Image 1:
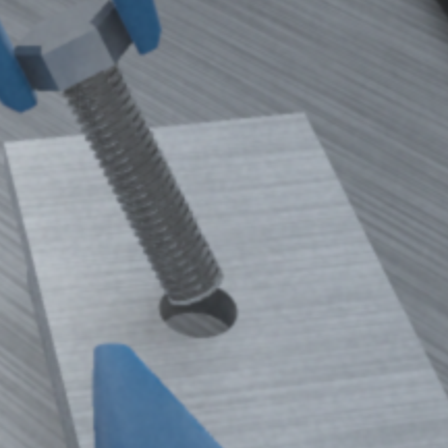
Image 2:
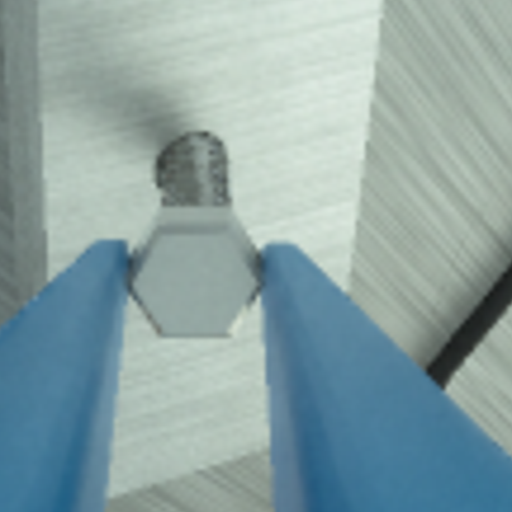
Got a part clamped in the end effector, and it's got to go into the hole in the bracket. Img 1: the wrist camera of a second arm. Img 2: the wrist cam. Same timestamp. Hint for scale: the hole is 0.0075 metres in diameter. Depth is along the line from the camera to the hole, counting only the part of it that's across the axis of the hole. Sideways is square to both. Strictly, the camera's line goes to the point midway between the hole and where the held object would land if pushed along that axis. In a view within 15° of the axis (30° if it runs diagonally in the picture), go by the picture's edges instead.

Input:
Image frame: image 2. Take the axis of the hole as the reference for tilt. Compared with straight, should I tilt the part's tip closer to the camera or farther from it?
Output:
Closer to the camera.

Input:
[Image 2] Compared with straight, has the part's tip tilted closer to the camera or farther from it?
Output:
Farther from the camera.

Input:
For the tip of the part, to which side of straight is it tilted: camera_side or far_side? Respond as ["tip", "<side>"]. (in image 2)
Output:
["tip", "far_side"]

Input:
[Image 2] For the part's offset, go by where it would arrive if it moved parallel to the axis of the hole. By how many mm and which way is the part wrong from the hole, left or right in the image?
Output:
1 mm right

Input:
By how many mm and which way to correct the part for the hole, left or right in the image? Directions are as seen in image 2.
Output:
1 mm left

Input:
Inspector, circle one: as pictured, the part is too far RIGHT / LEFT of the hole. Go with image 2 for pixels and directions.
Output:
Right

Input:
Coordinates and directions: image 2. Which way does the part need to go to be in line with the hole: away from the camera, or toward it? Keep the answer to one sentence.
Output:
It needs to go away from the camera.

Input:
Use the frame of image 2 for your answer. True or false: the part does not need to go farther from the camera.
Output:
False

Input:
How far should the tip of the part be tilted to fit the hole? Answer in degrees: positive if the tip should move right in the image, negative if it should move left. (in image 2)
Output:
-11°
